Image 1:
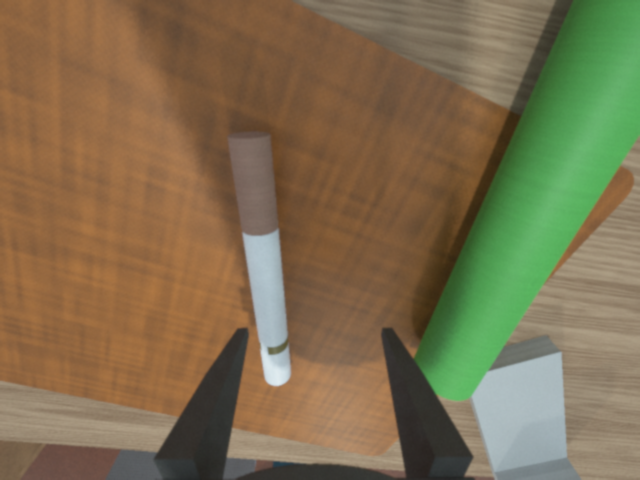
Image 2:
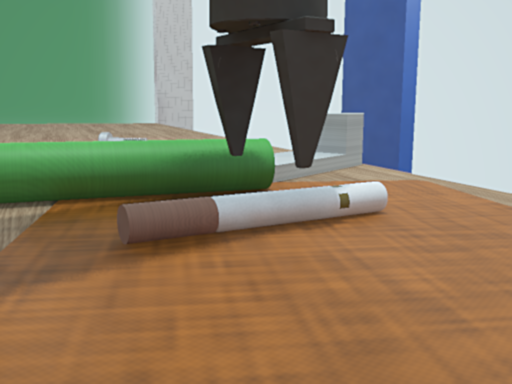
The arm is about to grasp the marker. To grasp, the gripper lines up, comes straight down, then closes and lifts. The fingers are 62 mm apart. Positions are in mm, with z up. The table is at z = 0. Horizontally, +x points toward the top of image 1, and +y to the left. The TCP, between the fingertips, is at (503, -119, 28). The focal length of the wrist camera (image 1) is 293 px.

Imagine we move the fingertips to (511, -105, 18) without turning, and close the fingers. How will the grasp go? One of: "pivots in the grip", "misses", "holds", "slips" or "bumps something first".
misses

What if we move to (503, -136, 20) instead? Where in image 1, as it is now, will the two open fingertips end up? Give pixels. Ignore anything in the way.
(285, 320) and (411, 319)

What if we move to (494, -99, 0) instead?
(222, 305) and (333, 305)

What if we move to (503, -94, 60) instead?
(161, 398) and (329, 397)
